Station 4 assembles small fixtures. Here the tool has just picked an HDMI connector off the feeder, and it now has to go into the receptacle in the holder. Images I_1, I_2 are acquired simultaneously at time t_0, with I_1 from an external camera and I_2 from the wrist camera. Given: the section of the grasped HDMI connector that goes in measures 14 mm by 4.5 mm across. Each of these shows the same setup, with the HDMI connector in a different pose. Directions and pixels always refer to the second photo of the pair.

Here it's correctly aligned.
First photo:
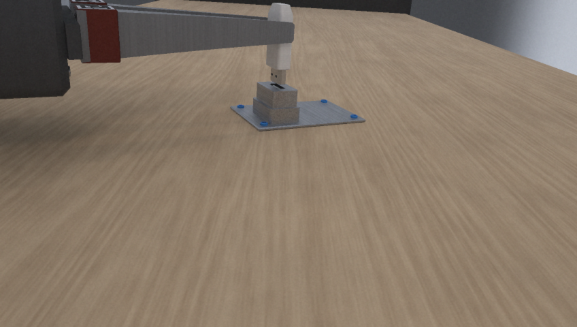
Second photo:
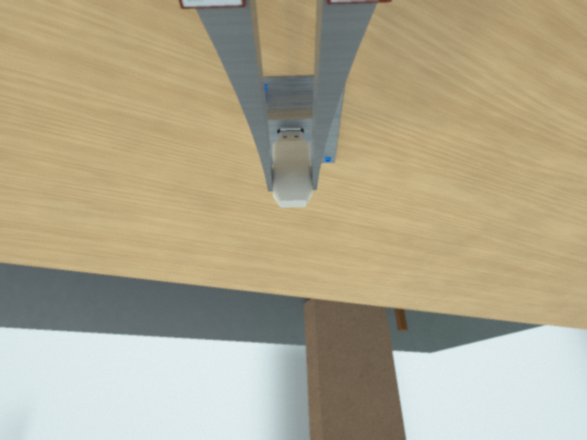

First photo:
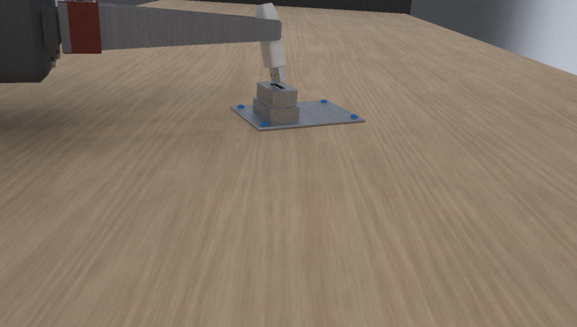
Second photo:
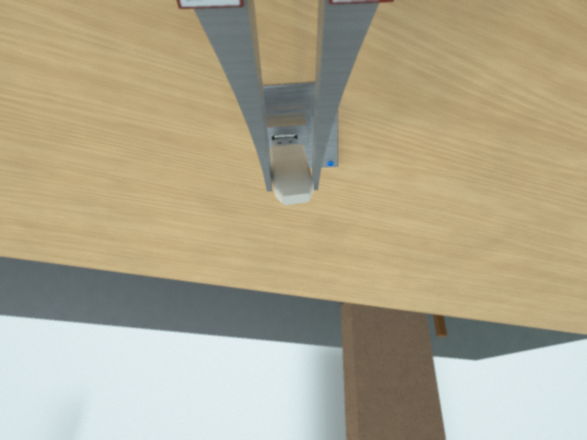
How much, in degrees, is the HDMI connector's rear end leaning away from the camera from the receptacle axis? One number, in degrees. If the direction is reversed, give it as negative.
-11

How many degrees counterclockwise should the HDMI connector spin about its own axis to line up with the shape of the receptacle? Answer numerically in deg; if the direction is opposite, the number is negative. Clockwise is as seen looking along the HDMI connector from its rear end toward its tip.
5
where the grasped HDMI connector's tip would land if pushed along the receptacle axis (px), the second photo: [284, 137]
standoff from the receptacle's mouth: 2.6 mm

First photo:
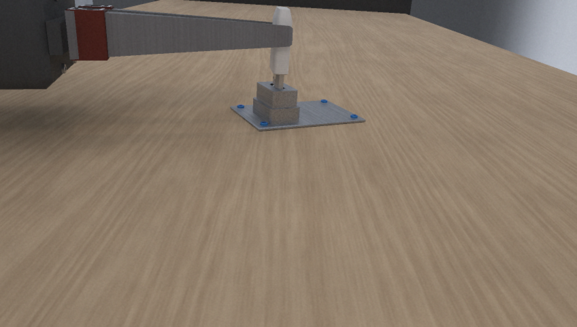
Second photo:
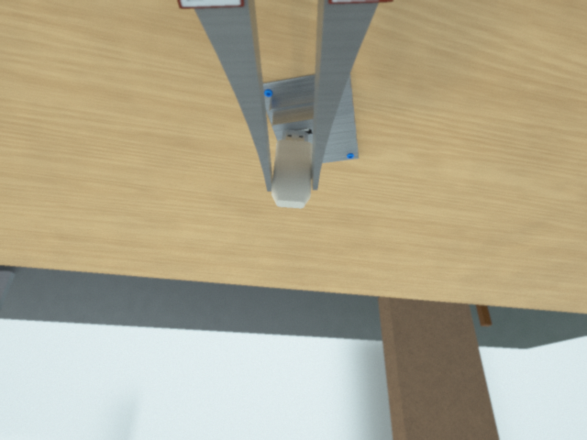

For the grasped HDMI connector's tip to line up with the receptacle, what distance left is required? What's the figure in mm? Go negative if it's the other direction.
-1.6

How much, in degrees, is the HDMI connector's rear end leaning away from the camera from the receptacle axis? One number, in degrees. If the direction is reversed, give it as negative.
1

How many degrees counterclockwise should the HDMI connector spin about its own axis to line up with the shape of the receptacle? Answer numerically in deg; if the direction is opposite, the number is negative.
16
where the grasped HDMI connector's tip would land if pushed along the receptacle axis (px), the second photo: [295, 132]
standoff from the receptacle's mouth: 0.5 mm

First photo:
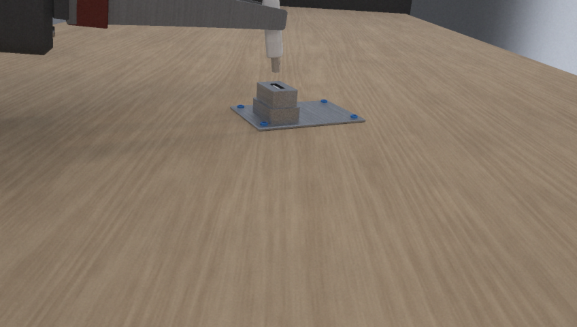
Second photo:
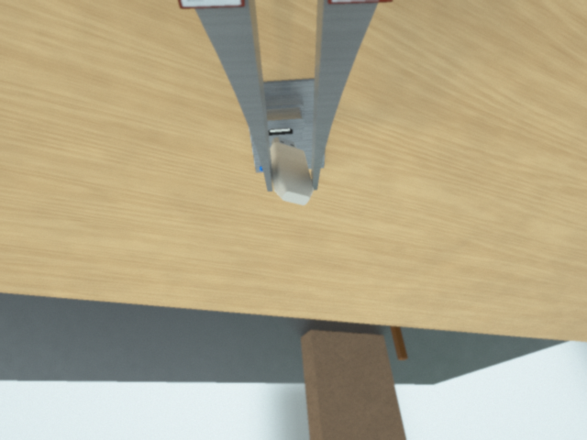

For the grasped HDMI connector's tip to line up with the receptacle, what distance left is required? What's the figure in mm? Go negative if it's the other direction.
2.0

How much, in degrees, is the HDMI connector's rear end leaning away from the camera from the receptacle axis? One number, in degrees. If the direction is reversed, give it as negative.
-6

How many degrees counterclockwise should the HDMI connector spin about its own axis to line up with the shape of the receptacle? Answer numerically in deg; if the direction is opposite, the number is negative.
28
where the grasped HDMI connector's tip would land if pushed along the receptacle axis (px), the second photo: [283, 131]
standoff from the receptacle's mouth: 9.0 mm

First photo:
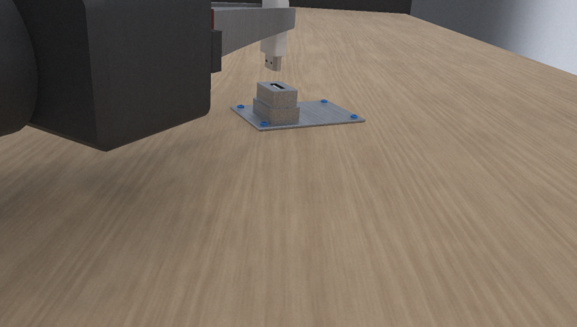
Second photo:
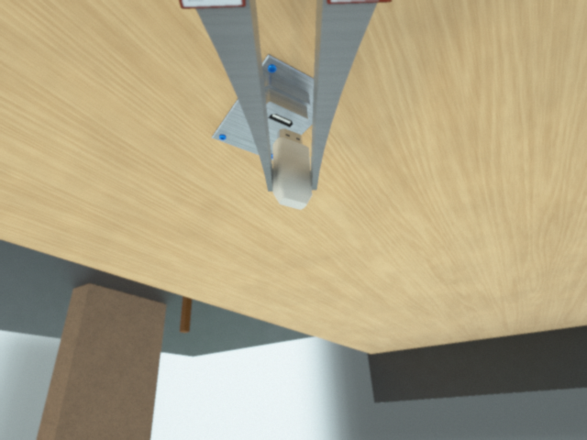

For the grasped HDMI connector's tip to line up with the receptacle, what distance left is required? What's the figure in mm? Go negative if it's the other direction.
4.5

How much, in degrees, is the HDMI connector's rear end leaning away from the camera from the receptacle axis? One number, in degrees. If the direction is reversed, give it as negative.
-1

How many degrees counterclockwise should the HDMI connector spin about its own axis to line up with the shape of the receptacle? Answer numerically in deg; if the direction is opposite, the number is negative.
-5
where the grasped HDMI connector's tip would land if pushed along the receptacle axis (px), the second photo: [289, 120]
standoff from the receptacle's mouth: 9.8 mm
